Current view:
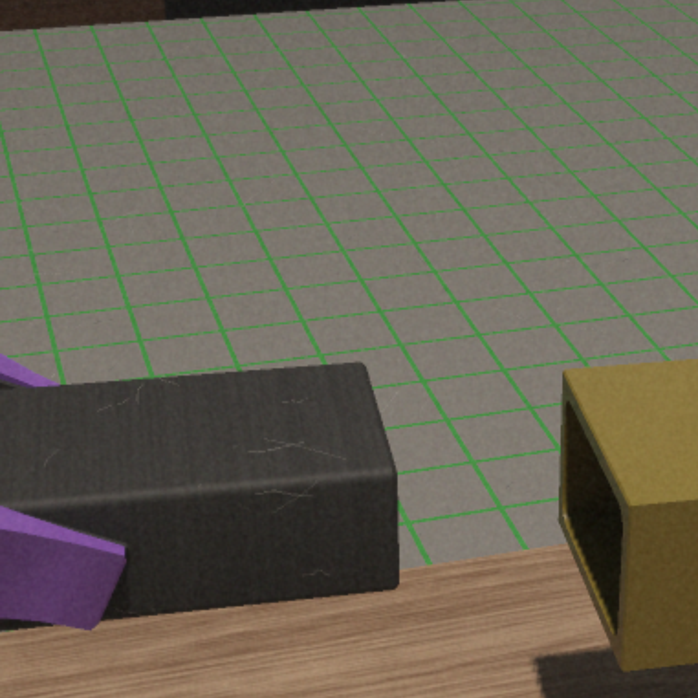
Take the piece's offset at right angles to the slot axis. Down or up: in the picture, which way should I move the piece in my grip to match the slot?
down

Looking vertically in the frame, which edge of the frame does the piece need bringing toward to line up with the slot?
The bottom edge

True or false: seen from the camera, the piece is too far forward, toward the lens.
True

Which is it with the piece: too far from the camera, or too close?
Too close to the camera, 19.2 mm.

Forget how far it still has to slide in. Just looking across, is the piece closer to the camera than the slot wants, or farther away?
closer
